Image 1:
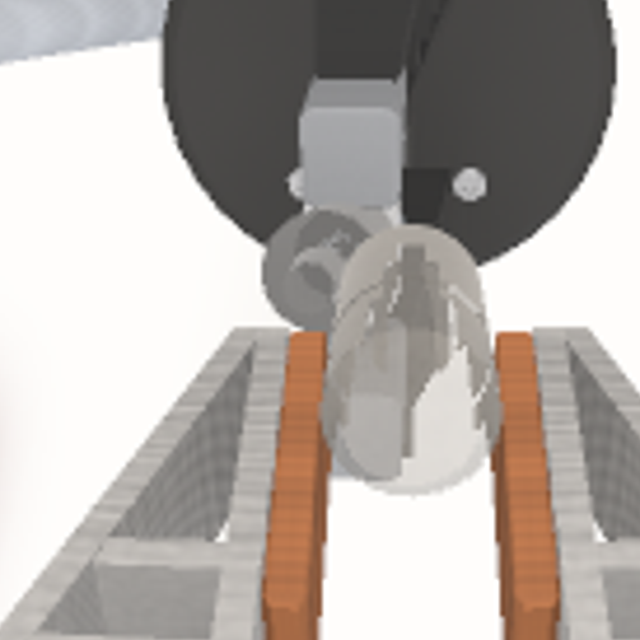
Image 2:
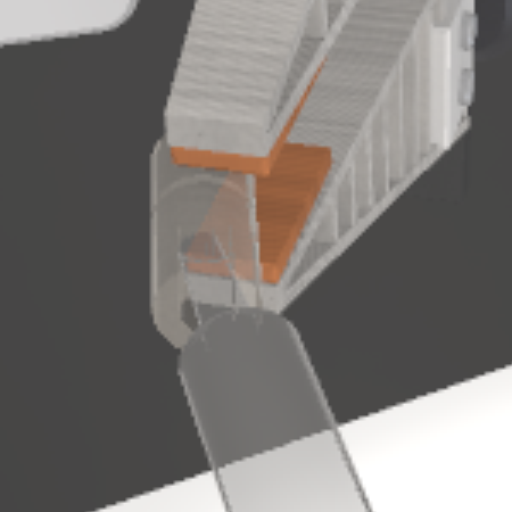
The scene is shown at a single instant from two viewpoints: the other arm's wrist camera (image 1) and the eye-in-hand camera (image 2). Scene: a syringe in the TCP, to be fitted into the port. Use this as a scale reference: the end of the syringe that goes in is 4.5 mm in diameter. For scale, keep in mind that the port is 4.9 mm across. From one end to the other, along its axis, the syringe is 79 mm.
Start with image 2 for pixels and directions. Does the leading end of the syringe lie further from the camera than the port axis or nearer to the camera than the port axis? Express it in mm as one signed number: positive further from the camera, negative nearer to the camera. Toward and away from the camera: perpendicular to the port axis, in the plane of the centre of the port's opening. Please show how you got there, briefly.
Image 2: leading end at (199, 251), port at (208, 312)
Image 1: leading end at (308, 288), port at (411, 293)
Let g be the gap along the axis, d the offset away from image 2's camera, and s the offset to the right in image 2
s ≈ -0.5 mm
In image 2 it looks -5.0 mm out along the axis: 0.6 g + 0.8 d = -5.0
In image 1 it looks -7.1 mm across the axis (right is positive): 1.0 d + 0.07 s = -7.1
Solving: g = 1.1 mm, d = -7.1 mm
=> -7.1
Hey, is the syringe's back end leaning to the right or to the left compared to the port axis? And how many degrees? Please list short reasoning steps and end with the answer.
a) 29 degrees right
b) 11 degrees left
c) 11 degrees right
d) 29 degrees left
Leading end at (199, 251)
20 mm back along its center line: (257, 401)
If it were straight, that would be at (205, 407)
The difference has a component of 51.7 px to the right
At about 13.22 px/mm, that's 51.7 / 13.22 = 3.9 mm
Its back end leans asin(3.9 / 20) = 11° that way, so its leading end points to the left
=> c
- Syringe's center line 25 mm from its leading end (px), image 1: (330, 263)
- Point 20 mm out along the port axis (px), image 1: (411, 223)
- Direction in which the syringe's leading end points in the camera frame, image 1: [-0.01, -0.04, -1.00]
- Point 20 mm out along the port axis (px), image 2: (214, 467)
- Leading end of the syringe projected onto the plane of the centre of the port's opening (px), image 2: (199, 243)
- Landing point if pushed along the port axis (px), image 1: (307, 292)
